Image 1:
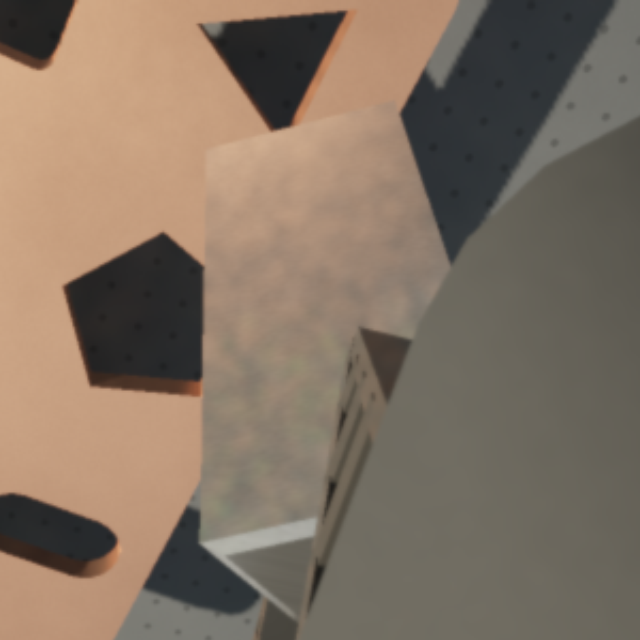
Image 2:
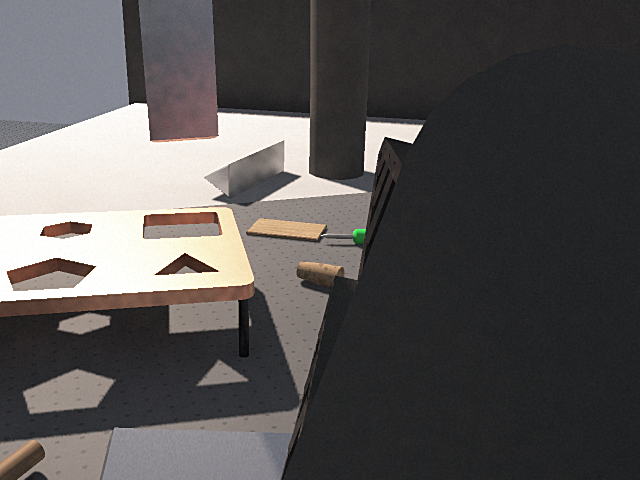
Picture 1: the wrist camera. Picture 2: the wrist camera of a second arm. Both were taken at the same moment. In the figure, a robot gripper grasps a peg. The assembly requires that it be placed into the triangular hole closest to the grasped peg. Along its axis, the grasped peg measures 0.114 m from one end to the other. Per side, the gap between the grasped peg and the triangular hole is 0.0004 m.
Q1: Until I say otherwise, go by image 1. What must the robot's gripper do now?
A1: Tilt the peg's rear end 2° to the right, pivoting on its tip. Twist it 10° clockwise, as seen from its rear end. Then slide it straight in.
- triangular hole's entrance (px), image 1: [280, 63]
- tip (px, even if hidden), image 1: [311, 174]
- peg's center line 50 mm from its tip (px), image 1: [332, 306]
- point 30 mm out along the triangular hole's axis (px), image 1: [292, 110]
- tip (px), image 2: [181, 137]
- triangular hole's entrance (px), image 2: [186, 266]
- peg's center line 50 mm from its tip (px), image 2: [173, 24]
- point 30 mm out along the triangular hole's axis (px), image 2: [183, 208]
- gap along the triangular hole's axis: 65 mm
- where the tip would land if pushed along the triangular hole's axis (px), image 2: [186, 266]
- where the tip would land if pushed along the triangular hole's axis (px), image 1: [280, 62]

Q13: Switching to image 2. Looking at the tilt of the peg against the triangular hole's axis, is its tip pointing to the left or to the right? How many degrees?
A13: right, 1°

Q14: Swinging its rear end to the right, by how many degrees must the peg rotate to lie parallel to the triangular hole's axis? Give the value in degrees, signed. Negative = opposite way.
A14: 1
